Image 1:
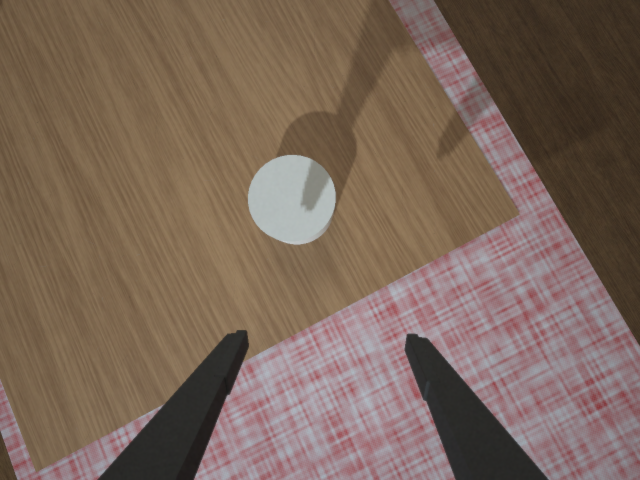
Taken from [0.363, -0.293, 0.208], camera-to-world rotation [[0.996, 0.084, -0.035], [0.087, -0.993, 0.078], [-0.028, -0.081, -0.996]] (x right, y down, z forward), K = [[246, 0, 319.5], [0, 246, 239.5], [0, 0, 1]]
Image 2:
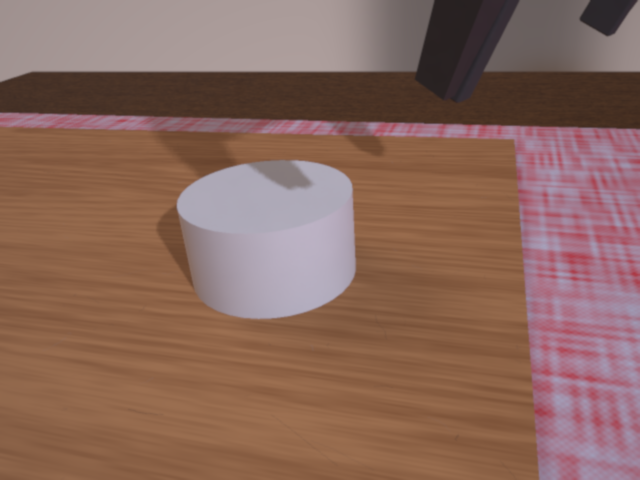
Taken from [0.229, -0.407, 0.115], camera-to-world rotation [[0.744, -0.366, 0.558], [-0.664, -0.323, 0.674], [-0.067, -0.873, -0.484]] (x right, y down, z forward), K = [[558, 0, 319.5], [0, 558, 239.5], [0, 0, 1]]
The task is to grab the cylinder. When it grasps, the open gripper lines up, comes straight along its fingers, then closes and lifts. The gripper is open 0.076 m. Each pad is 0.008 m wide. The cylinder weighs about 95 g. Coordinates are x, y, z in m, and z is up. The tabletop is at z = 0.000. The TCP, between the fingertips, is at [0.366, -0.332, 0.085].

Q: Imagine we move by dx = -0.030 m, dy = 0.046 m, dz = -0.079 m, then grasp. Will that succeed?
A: No.

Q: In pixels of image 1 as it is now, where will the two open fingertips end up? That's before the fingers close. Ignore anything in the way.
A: [248, 247] and [340, 248]

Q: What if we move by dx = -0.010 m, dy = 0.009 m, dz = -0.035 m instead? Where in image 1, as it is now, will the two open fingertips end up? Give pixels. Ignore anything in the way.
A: [252, 304] and [372, 306]

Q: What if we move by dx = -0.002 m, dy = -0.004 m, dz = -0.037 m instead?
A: [263, 326] and [383, 328]
